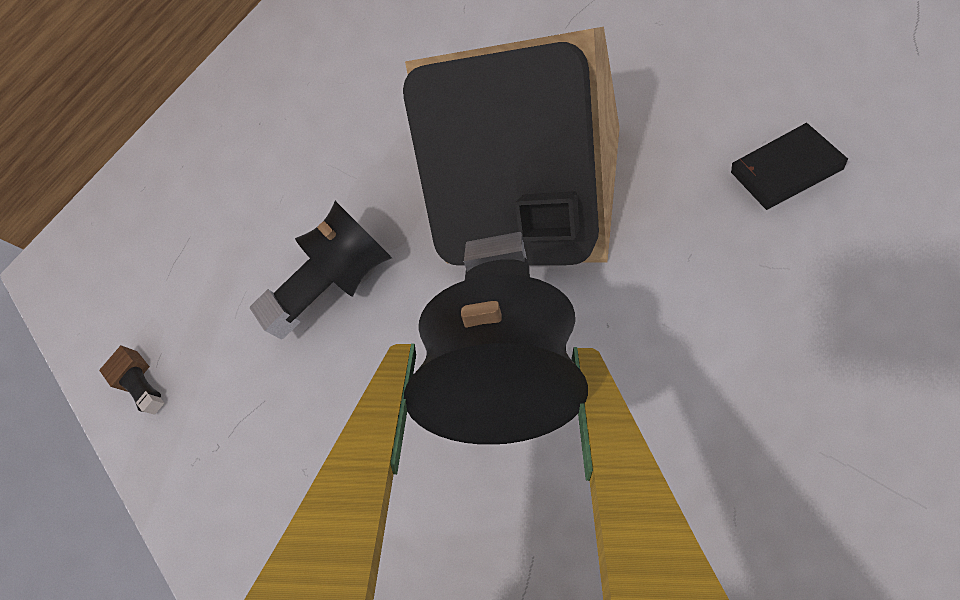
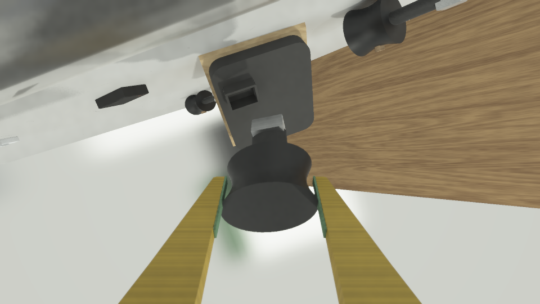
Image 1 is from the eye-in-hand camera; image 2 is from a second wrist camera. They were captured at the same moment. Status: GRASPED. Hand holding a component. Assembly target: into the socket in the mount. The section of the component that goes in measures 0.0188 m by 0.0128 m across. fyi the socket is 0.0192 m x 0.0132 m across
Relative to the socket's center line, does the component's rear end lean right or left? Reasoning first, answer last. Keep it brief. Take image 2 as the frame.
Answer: Tip at [269, 124]
50 mm back along its center line: [269, 182]
If it were straight, that would be at [299, 186]
The difference has a component of 25.3 px left
At about 2.0 px/mm, that's 25.3 / 2.0 = 12.6 mm
Its rear end leans asin(12.6 / 50) = 15° that way, so its tip points right
=> Left

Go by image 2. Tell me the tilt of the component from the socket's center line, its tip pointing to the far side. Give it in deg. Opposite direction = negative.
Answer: +13

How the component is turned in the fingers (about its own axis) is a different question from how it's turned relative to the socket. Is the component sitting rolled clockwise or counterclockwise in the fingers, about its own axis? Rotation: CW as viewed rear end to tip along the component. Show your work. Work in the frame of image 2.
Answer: Across its tip, its midline runs from [255, 127] to [283, 122]
Square in the fingers, that would run from [254, 124] to [283, 124]
So it's rolled about 13° counterclockwise
=> Counterclockwise
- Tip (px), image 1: [497, 251]
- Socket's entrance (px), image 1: [544, 220]
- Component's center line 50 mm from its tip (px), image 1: [495, 350]
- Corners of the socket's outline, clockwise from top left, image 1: [519, 205], [568, 202], [571, 236], [523, 237]
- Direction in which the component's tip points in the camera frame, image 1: [0.04, -0.59, 0.81]
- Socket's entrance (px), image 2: [243, 98]
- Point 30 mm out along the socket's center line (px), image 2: [254, 126]
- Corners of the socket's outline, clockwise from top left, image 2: [227, 95], [254, 86], [258, 101], [232, 110]
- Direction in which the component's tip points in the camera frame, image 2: [0.00, -0.64, 0.77]
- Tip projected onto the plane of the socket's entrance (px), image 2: [255, 95]
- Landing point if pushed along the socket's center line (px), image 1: [523, 220]
